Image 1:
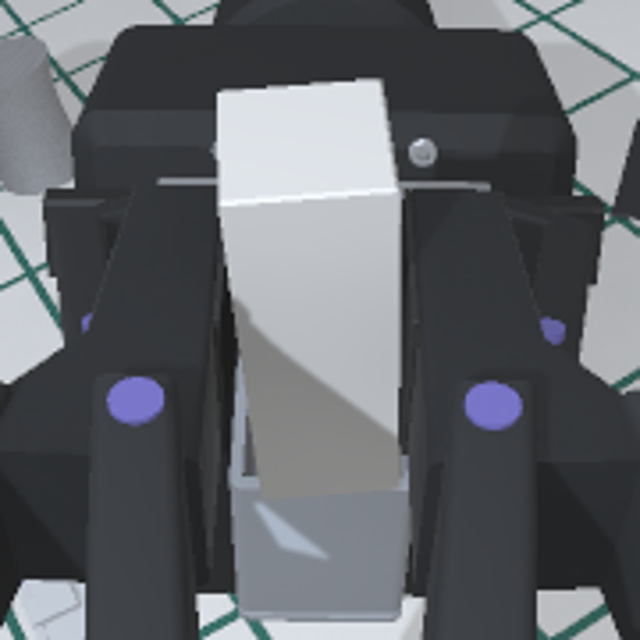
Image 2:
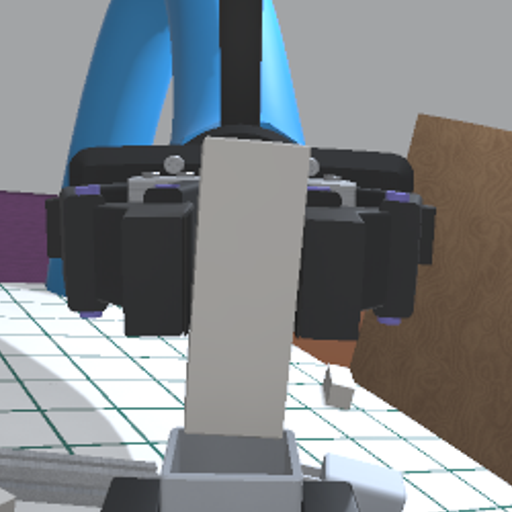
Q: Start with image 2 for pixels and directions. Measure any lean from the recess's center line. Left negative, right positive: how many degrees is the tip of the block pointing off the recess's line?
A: -3°
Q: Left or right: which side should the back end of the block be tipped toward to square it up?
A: Left
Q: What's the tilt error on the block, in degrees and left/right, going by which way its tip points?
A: 3° left
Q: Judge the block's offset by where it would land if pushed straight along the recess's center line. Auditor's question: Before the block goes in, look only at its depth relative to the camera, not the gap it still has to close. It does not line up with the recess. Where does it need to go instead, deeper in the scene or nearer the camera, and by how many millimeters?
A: Nearer the camera, 5.7 mm
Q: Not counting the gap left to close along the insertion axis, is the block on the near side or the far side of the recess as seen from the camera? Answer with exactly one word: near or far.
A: far
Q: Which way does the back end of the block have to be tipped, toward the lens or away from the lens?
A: Toward the lens
